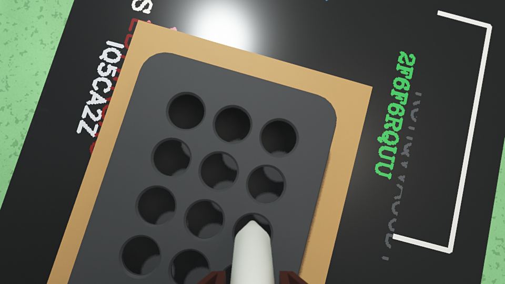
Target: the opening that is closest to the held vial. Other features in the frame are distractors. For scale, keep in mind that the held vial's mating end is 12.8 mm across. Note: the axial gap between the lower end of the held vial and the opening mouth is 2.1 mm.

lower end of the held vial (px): (252, 224)
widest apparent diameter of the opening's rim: 38 px
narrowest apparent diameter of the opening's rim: 37 px
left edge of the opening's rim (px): (234, 233)
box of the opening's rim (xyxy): [234, 214, 271, 252]
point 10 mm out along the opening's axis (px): (253, 240)
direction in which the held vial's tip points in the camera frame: [0.00, -0.27, 0.96]
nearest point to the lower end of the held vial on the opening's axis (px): (252, 235)
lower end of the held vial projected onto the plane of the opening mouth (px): (252, 223)
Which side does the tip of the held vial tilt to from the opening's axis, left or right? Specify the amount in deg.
right, 2°
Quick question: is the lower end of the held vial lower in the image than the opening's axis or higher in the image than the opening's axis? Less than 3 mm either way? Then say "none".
higher
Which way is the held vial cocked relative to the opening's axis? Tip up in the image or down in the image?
up
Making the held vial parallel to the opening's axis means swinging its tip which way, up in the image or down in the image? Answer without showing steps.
down
